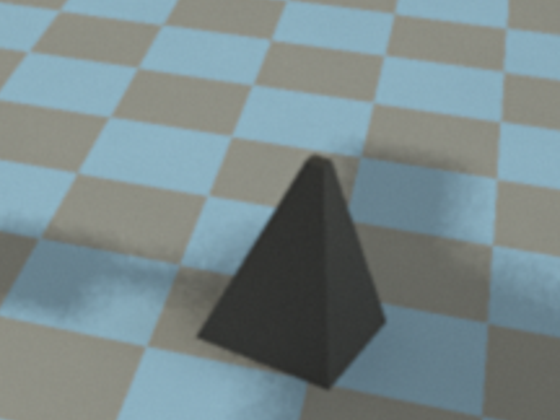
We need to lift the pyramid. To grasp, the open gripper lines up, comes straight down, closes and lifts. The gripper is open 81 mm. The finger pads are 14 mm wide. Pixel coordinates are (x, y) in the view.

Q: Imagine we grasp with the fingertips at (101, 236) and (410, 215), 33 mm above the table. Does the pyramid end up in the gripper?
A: Yes.
